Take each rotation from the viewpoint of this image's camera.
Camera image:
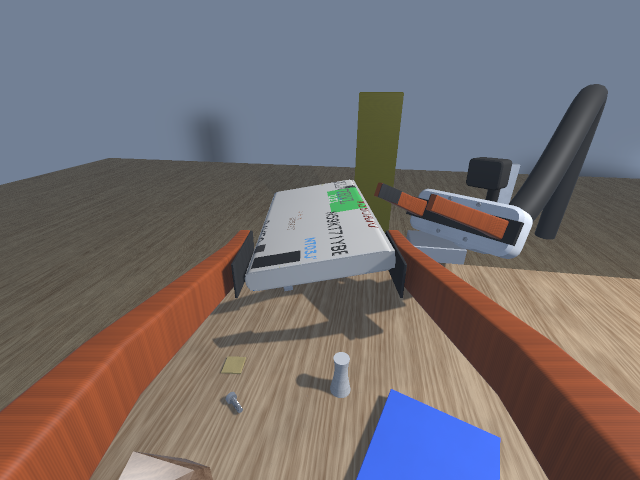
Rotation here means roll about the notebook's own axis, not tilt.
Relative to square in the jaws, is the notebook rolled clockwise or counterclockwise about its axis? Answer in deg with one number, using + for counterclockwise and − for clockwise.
9
